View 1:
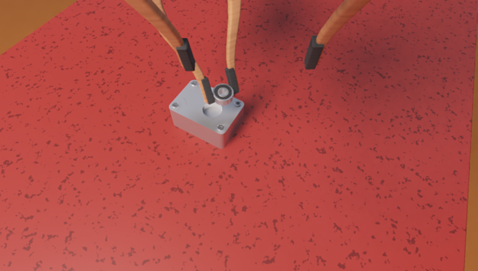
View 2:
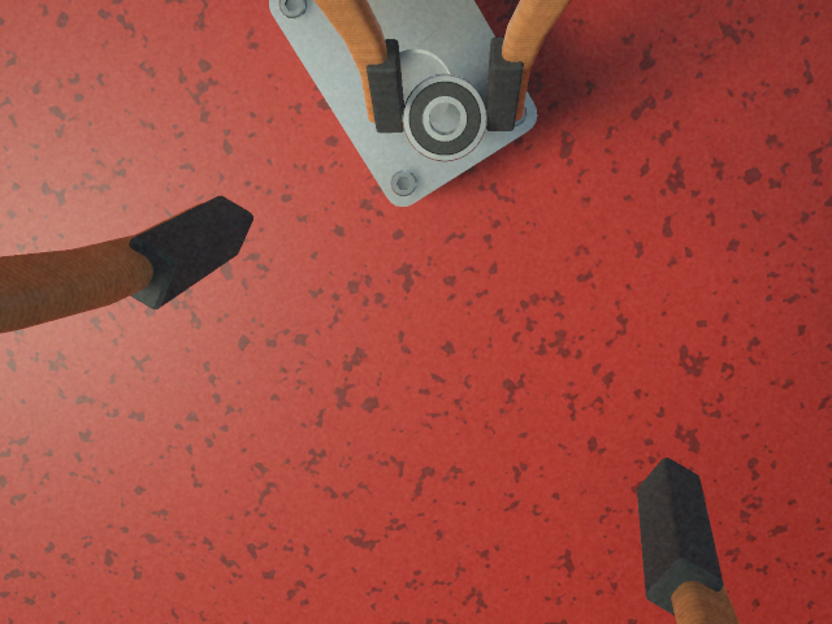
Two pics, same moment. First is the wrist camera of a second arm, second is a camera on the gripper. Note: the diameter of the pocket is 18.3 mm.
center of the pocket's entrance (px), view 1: [212, 109]
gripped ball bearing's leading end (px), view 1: [222, 96]
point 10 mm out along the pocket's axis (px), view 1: [211, 102]
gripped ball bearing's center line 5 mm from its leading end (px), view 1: [223, 93]
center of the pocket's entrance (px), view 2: [414, 88]
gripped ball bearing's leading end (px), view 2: [445, 116]
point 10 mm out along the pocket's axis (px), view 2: [412, 84]
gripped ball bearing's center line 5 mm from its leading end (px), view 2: [444, 118]
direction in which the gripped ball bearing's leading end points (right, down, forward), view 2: [0.04, -0.32, 0.95]
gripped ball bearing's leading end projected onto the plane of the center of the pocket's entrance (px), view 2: [445, 120]
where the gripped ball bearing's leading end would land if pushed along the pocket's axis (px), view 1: [223, 112]
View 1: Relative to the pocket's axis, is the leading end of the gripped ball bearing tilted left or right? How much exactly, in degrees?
left, 3°
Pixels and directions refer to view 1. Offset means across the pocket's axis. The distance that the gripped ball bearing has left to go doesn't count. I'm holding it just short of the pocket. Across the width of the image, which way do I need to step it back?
To the left.
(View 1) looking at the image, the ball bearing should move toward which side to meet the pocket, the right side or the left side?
the left side
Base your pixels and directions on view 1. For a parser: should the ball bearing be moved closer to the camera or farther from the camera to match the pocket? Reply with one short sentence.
It should be moved farther from the camera.
